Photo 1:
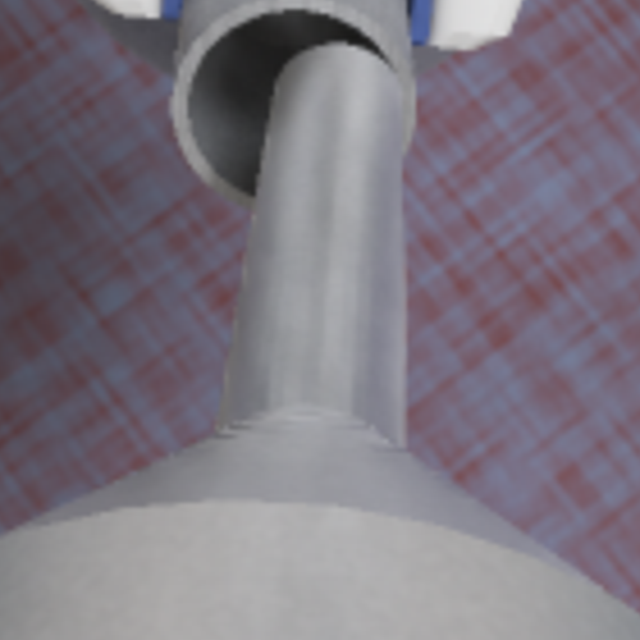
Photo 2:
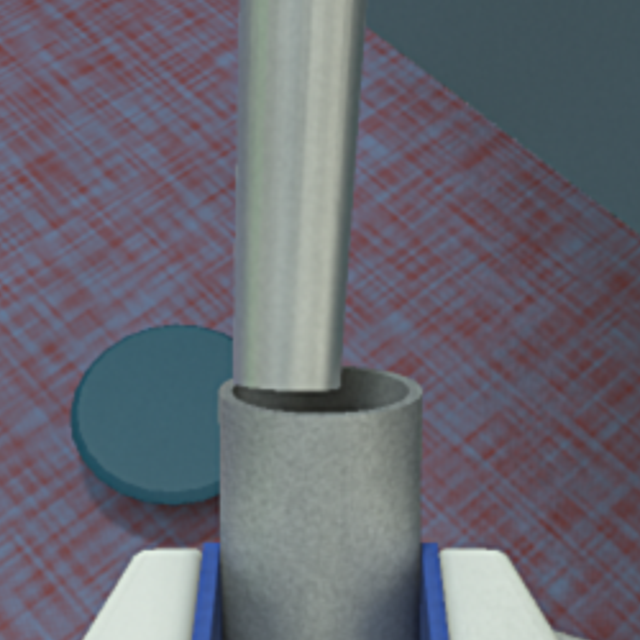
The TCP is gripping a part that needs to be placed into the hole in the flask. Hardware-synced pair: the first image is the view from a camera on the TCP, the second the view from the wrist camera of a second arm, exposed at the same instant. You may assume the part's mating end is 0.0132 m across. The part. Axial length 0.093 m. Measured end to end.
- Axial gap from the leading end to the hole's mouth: 1.0 mm
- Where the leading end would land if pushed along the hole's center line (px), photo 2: (286, 393)
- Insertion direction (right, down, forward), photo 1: [0.00, -0.41, 0.91]
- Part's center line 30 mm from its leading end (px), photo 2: (299, 78)
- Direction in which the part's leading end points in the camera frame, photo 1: [0.06, -0.54, 0.84]
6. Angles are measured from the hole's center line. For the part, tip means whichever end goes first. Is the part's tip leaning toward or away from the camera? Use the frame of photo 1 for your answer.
It's leaning toward the camera.
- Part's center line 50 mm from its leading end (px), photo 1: (304, 509)
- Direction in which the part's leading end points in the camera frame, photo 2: [-0.04, 1.00, -0.03]
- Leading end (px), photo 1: (337, 98)
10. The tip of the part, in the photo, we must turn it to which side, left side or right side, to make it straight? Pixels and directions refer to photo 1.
left
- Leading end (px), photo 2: (286, 384)
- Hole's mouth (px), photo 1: (294, 108)
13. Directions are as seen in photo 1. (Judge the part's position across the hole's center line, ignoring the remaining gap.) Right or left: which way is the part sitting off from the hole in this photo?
right
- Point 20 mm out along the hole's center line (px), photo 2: (320, 189)
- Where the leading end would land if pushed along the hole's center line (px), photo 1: (337, 94)
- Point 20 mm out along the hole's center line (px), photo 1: (294, 219)
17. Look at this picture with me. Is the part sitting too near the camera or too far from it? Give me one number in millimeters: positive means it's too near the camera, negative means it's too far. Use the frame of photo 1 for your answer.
+1.2 mm
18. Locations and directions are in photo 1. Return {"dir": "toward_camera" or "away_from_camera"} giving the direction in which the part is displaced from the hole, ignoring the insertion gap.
{"dir": "toward_camera"}
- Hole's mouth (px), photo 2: (320, 389)
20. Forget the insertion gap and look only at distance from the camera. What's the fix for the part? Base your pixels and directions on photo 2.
Move it away from the camera.
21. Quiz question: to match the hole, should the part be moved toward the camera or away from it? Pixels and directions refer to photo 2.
Away from it
